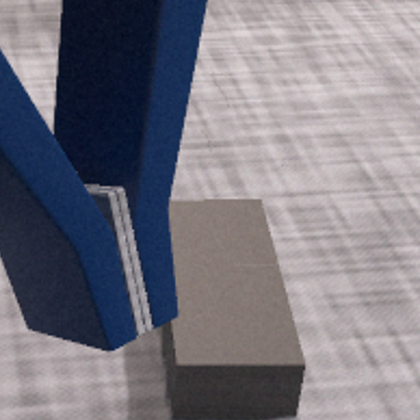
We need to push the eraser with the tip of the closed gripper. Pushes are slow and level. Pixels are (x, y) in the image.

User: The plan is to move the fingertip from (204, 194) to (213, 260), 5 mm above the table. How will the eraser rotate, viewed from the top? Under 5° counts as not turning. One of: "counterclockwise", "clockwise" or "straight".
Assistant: straight
